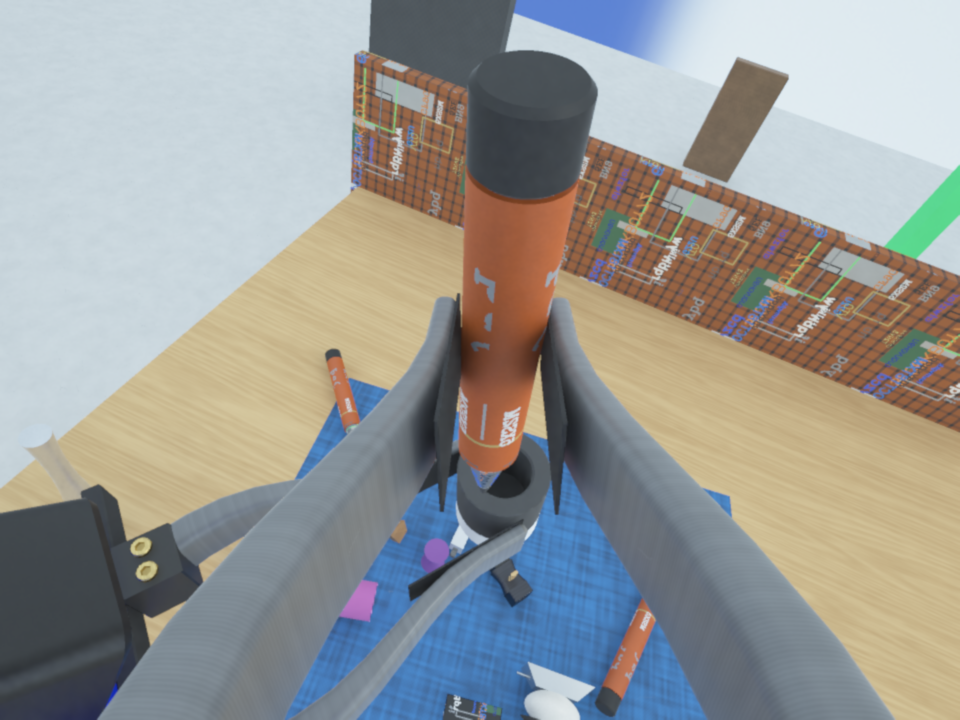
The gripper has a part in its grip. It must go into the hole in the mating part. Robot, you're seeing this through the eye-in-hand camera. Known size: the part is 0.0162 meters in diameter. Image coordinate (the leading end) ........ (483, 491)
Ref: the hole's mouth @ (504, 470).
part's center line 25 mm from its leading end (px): (487, 454)
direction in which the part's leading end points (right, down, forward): [-0.04, 0.59, 0.80]
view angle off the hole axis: 25°
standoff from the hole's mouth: 7.8 mm
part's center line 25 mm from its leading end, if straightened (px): (487, 454)
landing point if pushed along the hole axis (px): (482, 500)
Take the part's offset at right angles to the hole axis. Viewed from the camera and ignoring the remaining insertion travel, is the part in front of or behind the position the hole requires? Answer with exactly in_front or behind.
in_front
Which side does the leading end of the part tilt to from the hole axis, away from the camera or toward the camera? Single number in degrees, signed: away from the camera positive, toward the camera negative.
0
